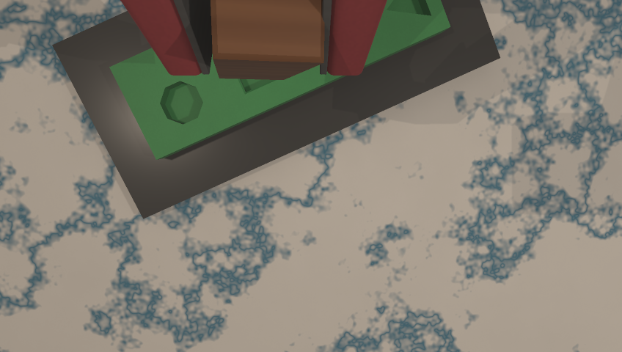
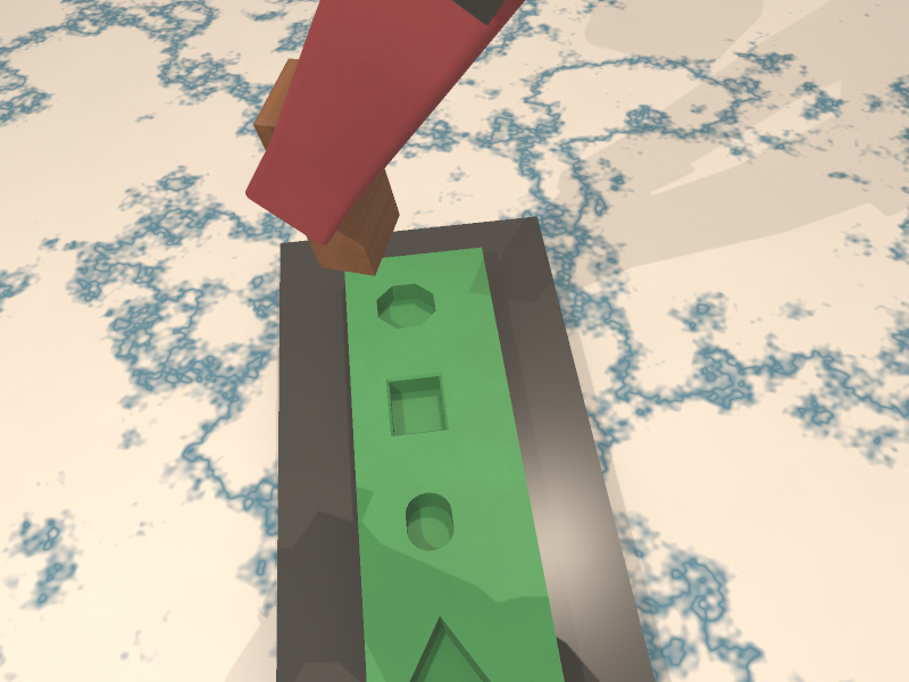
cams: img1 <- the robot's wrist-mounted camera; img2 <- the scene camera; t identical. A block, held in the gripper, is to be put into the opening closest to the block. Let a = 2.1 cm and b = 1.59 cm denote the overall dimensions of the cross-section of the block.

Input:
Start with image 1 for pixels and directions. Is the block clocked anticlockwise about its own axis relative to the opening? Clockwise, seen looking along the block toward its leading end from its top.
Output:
No
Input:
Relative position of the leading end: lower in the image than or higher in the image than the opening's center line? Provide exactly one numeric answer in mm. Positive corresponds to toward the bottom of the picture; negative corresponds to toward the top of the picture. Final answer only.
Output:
9
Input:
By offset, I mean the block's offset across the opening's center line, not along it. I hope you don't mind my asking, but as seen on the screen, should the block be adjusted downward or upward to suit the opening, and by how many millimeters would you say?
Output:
Upward, 9 mm
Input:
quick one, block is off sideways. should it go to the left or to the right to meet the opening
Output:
to the left
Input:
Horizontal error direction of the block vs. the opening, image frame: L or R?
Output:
R
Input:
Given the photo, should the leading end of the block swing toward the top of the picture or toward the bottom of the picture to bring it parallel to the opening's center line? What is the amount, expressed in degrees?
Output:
Down, 4°
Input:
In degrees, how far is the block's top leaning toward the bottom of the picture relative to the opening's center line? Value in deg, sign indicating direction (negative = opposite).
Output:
4
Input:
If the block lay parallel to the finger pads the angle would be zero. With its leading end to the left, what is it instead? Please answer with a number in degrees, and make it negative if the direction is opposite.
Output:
12
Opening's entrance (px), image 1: (257, 68)
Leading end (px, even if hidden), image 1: (251, 54)
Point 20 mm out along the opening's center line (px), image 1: (254, 61)
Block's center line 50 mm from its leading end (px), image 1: (267, 21)
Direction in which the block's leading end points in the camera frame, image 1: [-0.21, -0.19, 0.96]
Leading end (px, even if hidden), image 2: (361, 243)
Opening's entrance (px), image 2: (416, 403)
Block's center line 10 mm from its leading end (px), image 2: (352, 220)
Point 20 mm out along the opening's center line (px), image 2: (412, 367)
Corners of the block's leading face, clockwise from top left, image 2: (350, 212), (396, 219), (373, 274), (326, 267)
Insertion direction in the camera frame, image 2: [0.03, 0.64, 0.77]
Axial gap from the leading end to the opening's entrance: 78 mm
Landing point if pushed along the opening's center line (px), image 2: (387, 408)
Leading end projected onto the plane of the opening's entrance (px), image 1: (266, 85)
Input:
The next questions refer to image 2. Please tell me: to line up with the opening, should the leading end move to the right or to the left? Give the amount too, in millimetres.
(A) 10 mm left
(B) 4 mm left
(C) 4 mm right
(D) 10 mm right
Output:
D
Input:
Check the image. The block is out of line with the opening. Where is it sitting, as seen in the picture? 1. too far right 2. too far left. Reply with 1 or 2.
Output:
2
